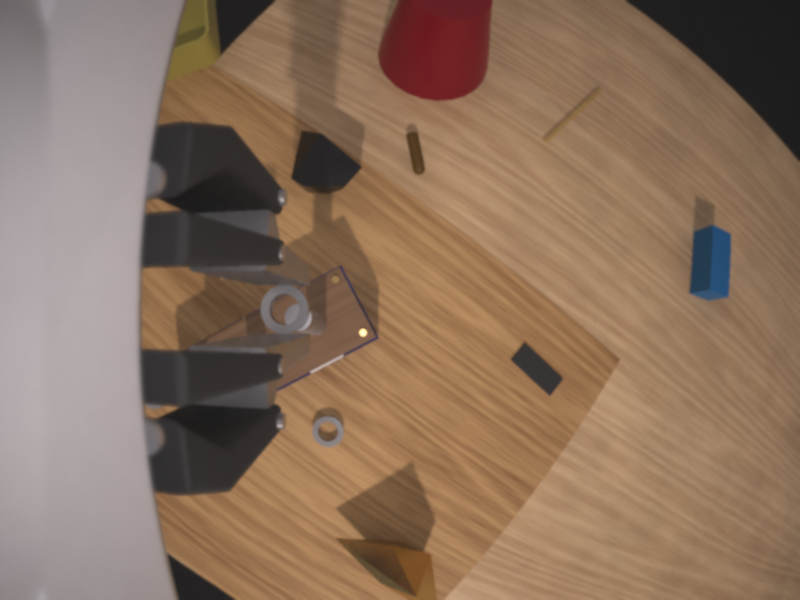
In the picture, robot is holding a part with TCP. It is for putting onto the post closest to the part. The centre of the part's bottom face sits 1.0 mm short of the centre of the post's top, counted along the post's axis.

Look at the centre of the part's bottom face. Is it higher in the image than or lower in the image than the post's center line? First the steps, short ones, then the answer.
Leading end at [286, 309], post at [298, 317]
Gap along the axis ≈ 1.0 mm
Pushed straight on, it lands at [287, 309]
Its miss has a component of 7.9 px up in the image
Scale that way ≈ 2.41 px/mm
Offset = 7.9 / 2.41 = 3.3 mm
Answer: higher
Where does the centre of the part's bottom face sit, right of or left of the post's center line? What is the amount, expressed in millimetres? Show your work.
Leading end at [286, 309], post at [298, 317]
Gap along the axis ≈ 1.0 mm
Pushed straight on, it lands at [287, 309]
Its miss has a component of 11.1 px left
Scale that way ≈ 2.36 px/mm
Offset = 11.1 / 2.36 = 4.7 mm
Answer: 4.7 mm left
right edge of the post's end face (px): [311, 317]
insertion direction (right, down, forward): [-0.07, 0.09, 0.99]
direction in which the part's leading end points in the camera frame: [-0.03, 0.00, 1.00]
